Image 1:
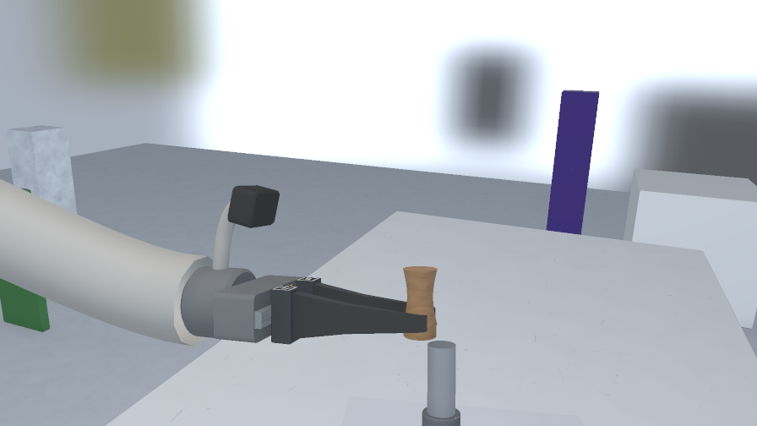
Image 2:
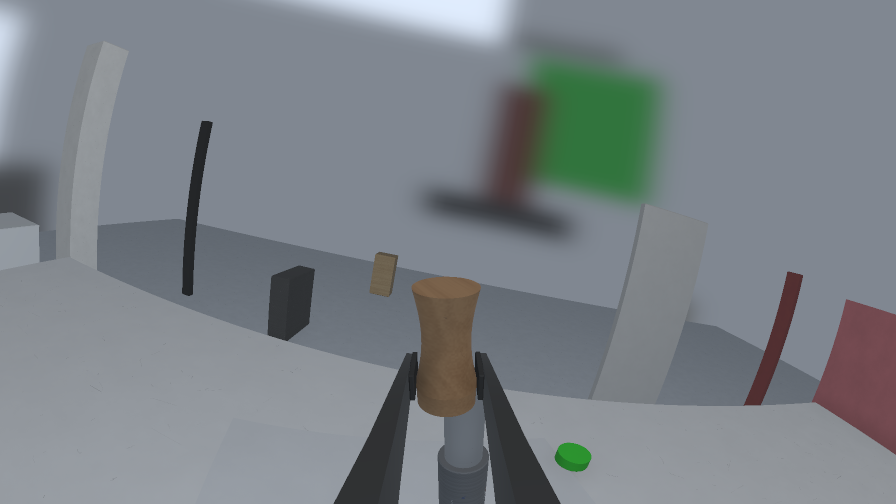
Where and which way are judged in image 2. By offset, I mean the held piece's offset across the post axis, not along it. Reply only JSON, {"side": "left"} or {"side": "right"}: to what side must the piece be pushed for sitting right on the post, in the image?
{"side": "right"}

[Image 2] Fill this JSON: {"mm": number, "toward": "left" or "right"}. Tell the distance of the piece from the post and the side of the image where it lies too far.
{"mm": 8.7, "toward": "left"}

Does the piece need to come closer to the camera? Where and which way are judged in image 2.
No.

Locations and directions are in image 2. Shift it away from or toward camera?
Away

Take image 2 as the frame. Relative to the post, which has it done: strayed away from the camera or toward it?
toward
